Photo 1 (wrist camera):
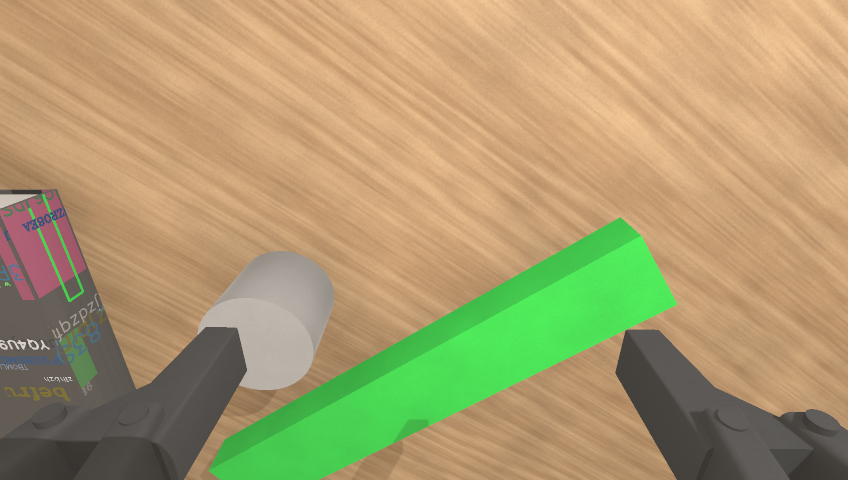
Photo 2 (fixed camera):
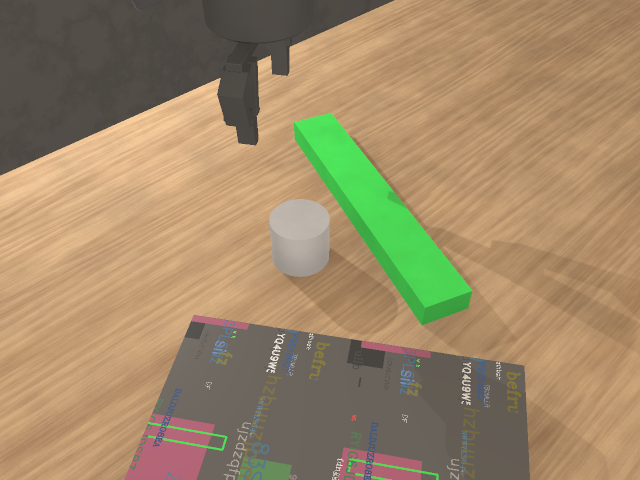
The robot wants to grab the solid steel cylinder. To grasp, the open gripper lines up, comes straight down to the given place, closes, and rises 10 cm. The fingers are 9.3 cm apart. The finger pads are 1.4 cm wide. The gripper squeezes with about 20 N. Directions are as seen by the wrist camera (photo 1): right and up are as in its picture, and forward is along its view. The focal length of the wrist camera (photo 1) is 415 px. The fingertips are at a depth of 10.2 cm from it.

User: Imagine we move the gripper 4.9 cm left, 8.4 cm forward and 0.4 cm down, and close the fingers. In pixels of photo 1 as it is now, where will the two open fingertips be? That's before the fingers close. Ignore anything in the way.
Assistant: (215, 309) and (421, 310)

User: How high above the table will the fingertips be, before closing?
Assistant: 2.0 cm

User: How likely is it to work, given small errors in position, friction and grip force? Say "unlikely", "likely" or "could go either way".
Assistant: likely
